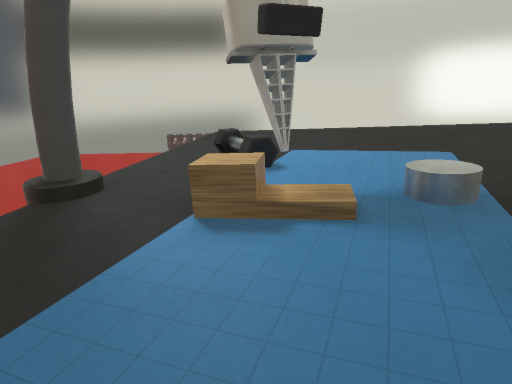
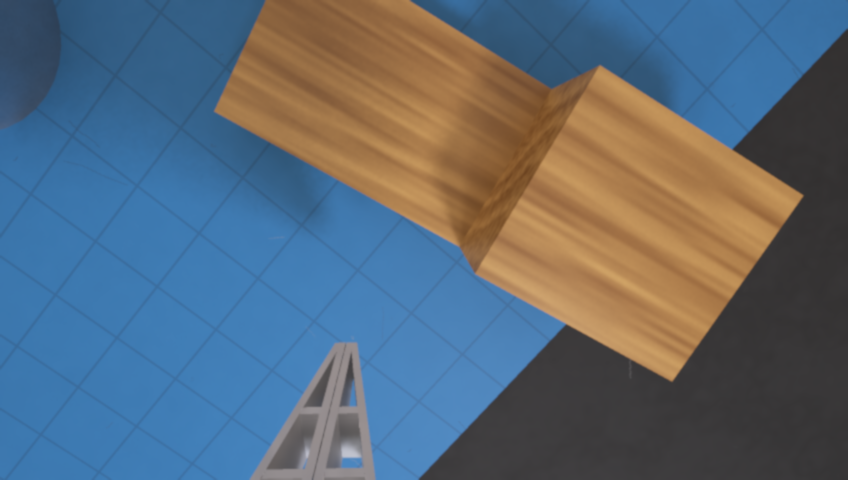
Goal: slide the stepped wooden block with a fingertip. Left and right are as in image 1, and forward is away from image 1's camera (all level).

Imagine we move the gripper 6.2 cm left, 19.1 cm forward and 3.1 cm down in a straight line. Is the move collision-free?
No.
